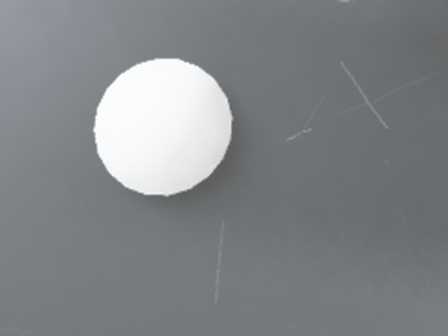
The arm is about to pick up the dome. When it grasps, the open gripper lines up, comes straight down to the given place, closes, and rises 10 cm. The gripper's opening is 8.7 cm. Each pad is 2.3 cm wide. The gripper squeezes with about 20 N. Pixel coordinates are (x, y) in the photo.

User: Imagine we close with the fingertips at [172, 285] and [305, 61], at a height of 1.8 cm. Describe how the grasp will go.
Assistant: The fingers miss it, and close on air.
